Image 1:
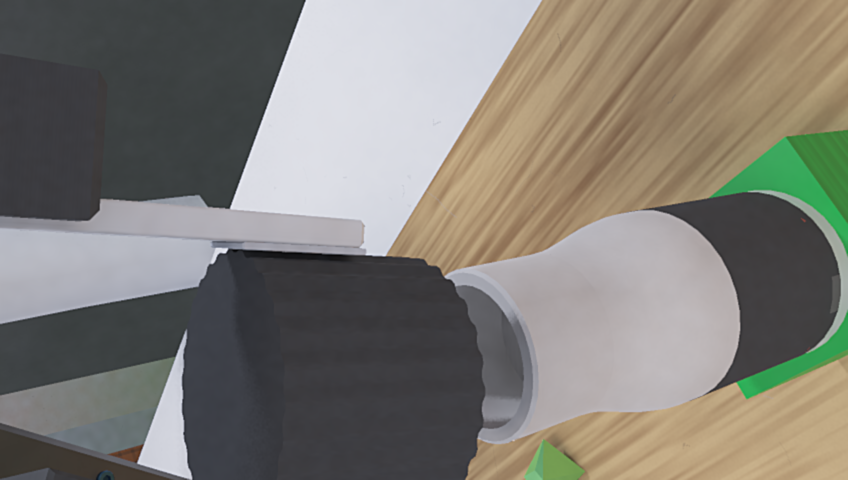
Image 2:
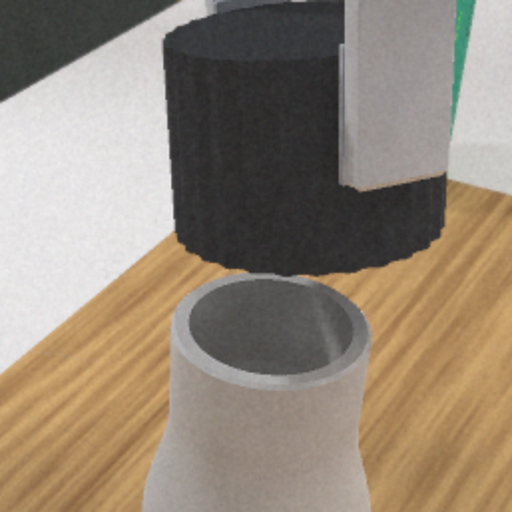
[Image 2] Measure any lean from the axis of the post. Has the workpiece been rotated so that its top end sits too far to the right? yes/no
no
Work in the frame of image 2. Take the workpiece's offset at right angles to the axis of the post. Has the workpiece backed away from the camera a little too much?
Yes
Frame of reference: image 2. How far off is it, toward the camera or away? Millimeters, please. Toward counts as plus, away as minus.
-2.4 mm
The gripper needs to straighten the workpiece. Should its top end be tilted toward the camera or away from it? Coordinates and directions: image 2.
toward
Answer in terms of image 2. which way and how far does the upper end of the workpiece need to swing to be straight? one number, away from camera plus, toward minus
-9°
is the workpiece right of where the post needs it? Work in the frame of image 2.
yes
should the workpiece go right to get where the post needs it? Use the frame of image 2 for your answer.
no
